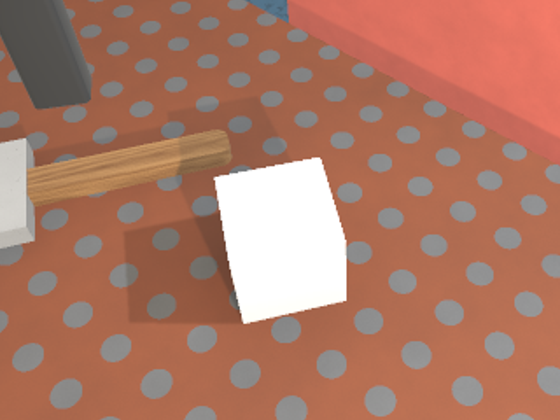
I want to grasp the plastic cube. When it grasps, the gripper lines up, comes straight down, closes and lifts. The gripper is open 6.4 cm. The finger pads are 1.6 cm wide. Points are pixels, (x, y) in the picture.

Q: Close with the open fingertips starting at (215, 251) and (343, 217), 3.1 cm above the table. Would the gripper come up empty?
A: No.
